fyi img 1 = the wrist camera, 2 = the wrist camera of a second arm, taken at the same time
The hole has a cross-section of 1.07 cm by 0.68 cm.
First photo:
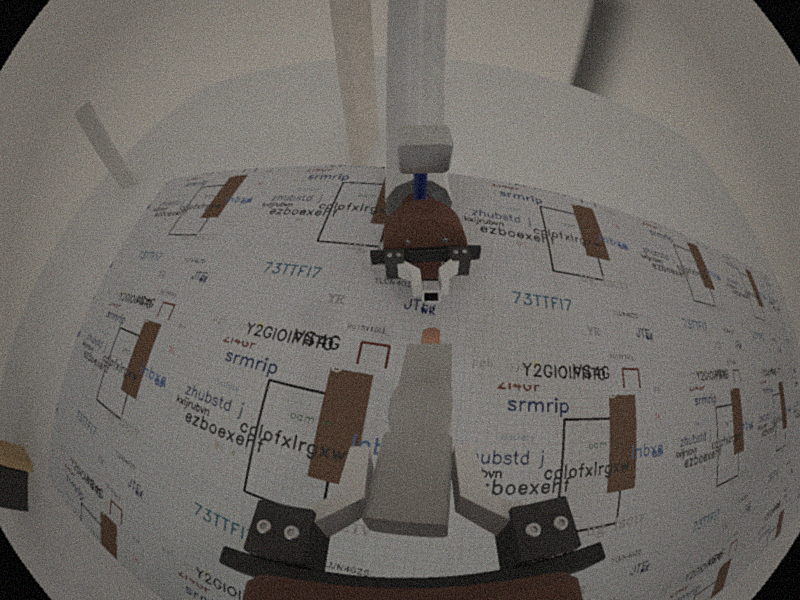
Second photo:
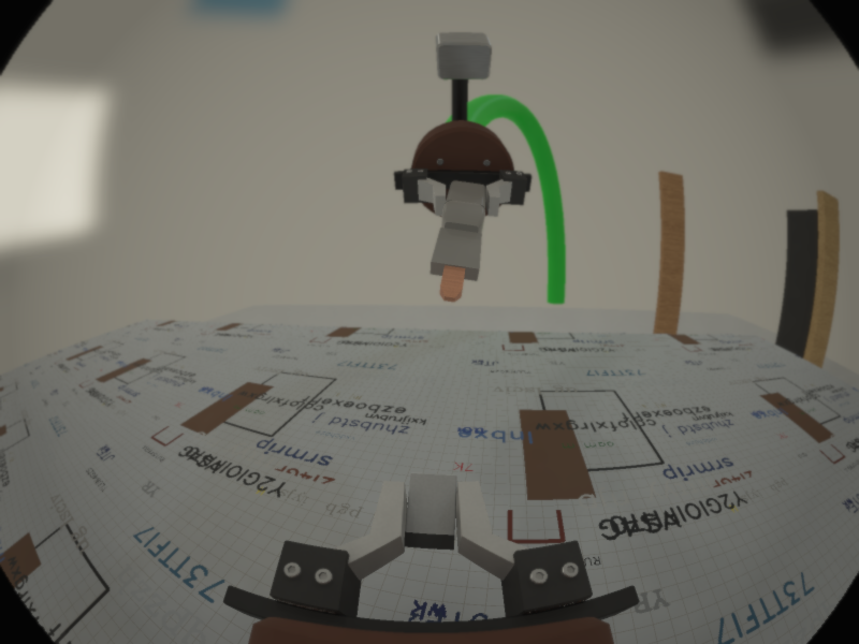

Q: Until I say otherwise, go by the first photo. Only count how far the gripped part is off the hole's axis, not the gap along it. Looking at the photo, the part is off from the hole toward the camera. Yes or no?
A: Yes
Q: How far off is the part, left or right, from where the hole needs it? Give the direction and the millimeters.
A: 1.2 mm left
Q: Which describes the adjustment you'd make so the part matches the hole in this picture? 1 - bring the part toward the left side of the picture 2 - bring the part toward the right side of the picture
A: 2
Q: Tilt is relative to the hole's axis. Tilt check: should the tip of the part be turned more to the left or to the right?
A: left
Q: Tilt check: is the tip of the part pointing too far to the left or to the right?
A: right
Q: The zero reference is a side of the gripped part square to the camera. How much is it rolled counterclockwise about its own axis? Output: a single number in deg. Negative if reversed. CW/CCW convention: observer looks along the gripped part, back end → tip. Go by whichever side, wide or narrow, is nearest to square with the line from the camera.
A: +8
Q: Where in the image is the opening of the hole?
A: (431, 296)
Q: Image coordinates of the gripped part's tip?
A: (432, 329)
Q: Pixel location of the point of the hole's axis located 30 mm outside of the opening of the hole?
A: (432, 315)
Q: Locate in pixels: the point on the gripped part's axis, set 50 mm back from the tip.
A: (424, 393)
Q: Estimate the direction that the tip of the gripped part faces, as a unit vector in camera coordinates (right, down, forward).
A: [0.15, -0.45, 0.88]
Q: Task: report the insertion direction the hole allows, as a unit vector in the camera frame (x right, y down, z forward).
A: [0.05, -0.45, 0.89]
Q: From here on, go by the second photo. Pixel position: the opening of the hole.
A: (434, 477)
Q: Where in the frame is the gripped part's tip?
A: (449, 299)
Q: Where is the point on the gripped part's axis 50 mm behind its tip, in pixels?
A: (460, 235)
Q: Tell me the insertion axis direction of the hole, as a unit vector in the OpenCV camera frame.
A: [-0.07, 0.74, -0.67]
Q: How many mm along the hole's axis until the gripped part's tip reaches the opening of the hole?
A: 68.7 mm
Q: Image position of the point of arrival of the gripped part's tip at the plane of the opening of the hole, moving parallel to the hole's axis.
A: (442, 467)
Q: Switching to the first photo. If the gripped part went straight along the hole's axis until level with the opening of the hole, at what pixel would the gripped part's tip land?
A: (428, 281)
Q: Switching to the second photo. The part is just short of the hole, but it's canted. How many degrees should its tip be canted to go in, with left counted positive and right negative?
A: -6°
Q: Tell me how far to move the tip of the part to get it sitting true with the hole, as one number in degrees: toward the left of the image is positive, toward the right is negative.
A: -6°
